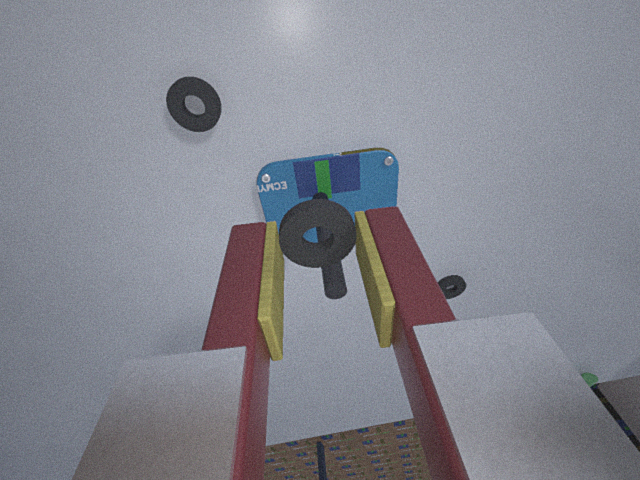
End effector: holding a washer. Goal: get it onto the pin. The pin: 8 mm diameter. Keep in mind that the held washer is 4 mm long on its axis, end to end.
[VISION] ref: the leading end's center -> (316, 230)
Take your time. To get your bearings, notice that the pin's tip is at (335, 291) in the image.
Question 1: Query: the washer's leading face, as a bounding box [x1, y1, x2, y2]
[279, 198, 353, 257]
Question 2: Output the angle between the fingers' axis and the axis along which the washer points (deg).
2
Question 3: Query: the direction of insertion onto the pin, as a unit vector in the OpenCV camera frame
[-0.09, -0.64, 0.76]
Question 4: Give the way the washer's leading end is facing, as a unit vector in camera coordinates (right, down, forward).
[-0.09, -0.64, 0.76]
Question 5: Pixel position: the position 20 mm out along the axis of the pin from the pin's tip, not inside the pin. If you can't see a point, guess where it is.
(344, 343)
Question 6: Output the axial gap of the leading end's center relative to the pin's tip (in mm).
5.4
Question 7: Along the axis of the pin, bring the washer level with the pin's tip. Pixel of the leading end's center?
(315, 218)
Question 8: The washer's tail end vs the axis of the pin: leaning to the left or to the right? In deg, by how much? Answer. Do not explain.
0°
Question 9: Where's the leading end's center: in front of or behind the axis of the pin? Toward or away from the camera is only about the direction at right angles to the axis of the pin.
In front
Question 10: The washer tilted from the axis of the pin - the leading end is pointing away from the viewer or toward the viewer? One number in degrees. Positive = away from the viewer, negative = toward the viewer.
0
